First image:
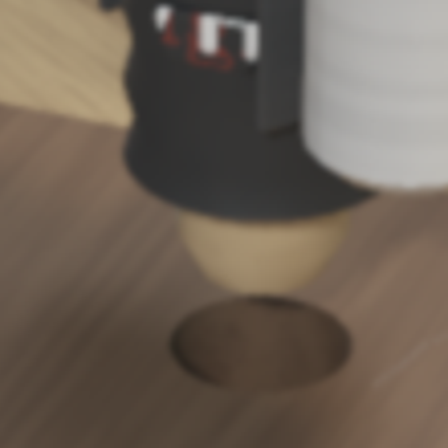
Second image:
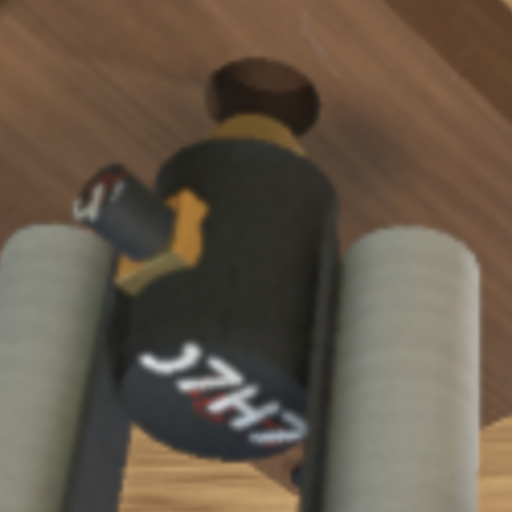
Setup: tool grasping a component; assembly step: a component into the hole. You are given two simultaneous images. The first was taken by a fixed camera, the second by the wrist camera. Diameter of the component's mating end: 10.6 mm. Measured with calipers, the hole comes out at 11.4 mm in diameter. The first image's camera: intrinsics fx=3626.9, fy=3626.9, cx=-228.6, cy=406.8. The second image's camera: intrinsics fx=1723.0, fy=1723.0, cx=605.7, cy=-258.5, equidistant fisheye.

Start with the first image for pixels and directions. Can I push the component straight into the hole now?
Yes. It's lined up and straight, so push it straight in.
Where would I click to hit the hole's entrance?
(261, 343)
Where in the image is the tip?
(262, 261)
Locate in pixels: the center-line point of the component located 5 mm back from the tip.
(263, 190)
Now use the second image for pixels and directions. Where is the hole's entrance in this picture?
(261, 102)
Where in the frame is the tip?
(255, 144)
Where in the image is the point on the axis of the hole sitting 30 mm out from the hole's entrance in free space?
(225, 343)
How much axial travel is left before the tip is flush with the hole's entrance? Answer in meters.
0.0059 m
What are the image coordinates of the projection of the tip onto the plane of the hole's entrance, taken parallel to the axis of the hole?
(261, 102)
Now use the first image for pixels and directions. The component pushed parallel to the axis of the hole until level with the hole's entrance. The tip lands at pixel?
(261, 343)
